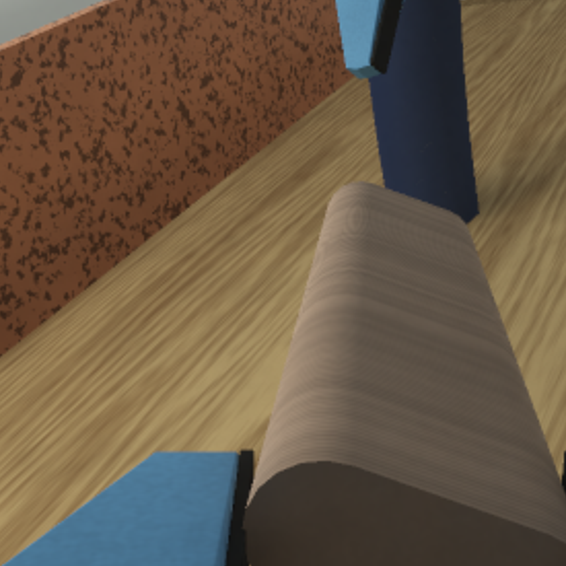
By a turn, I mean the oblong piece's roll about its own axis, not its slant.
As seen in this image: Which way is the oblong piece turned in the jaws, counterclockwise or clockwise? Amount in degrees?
Clockwise, 19°

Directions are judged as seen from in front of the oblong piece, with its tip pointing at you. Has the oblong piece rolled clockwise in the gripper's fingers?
No

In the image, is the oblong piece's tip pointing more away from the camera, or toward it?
Away
